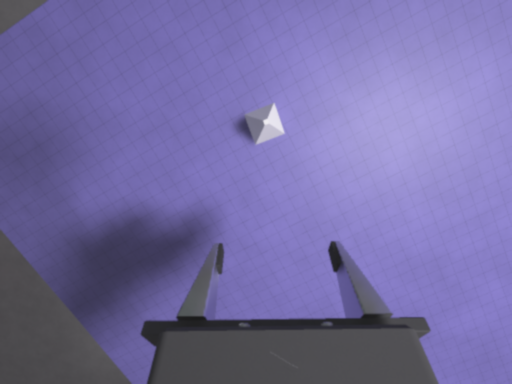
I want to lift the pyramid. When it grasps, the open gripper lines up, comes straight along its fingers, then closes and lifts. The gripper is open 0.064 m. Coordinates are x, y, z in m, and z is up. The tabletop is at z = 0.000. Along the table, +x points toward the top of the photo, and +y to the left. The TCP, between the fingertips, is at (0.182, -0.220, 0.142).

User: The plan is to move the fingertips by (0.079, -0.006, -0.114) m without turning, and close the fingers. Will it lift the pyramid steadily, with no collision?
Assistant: Yes
